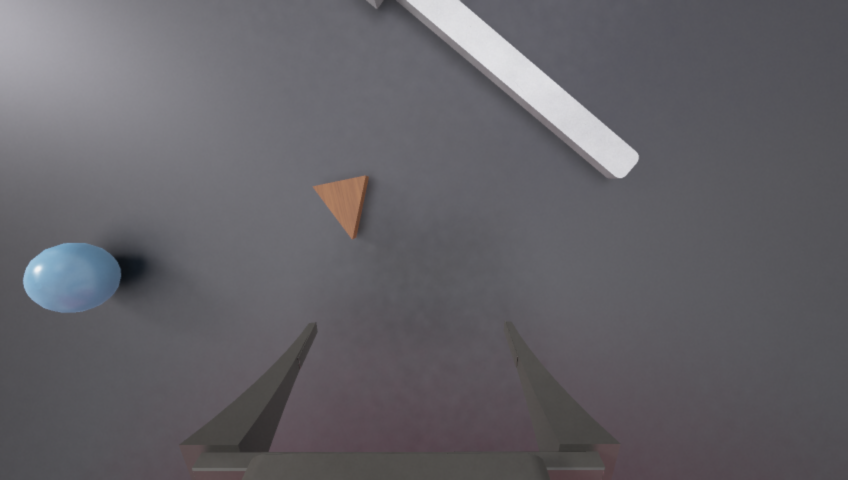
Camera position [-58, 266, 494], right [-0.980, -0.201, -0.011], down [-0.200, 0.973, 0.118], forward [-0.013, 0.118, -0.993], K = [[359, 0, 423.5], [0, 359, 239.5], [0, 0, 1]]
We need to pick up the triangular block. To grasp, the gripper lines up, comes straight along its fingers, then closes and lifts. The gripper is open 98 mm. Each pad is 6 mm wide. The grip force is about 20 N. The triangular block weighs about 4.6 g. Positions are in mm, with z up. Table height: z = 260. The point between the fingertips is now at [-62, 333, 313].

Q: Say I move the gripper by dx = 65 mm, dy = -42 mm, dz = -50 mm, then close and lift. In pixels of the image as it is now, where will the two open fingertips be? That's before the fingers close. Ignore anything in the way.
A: [253, 218] and [404, 216]

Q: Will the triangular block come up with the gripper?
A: Yes.

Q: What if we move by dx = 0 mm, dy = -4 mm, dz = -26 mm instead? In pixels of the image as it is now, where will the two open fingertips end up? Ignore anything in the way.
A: [331, 304] and [496, 303]

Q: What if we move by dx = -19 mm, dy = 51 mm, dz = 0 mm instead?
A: [336, 421] and [517, 420]
